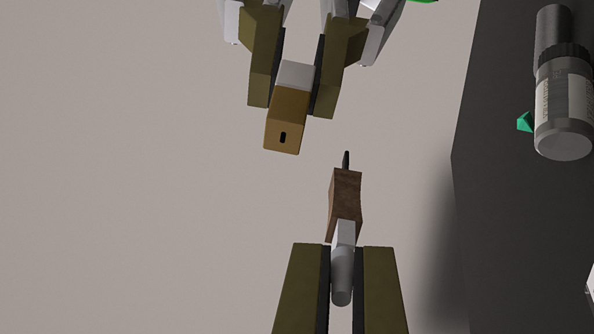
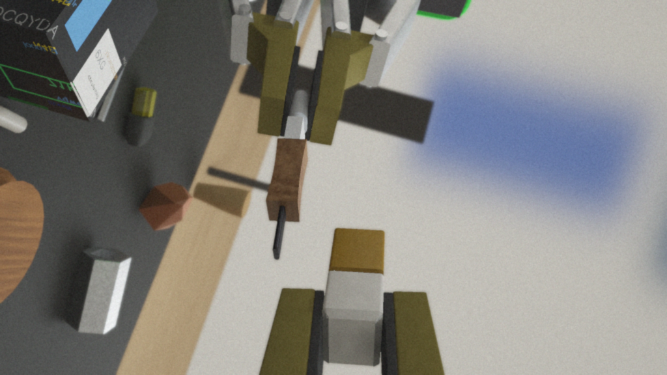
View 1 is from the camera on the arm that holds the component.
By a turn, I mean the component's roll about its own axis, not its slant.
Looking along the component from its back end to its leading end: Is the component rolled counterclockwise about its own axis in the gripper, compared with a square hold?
No
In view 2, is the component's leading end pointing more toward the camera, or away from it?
Toward
